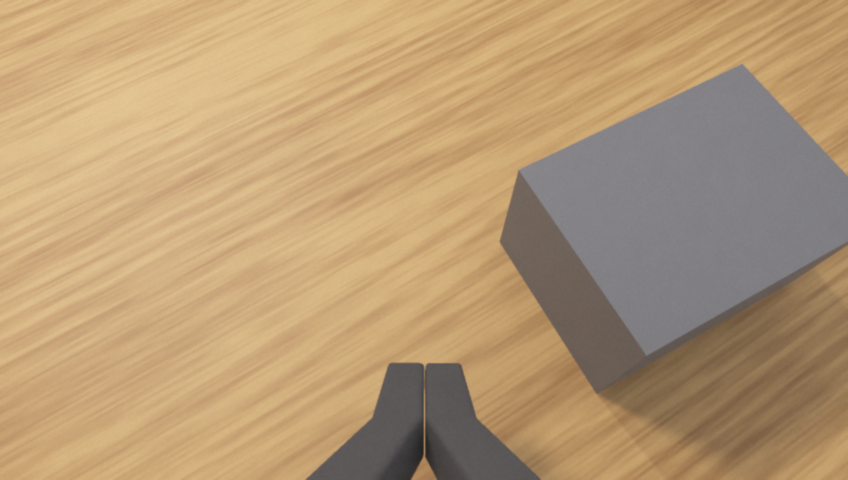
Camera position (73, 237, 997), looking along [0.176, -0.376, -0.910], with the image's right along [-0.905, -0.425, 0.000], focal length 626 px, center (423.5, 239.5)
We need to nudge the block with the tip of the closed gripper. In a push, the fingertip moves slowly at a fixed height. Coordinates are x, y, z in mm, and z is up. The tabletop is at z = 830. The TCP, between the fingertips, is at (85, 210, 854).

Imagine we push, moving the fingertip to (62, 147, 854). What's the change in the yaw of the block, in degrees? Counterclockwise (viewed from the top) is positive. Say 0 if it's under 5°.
-13

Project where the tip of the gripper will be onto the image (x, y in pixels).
(611, 201)

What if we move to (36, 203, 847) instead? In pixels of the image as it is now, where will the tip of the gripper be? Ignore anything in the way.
(633, 457)

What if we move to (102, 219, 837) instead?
(350, 401)

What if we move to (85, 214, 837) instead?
(417, 413)
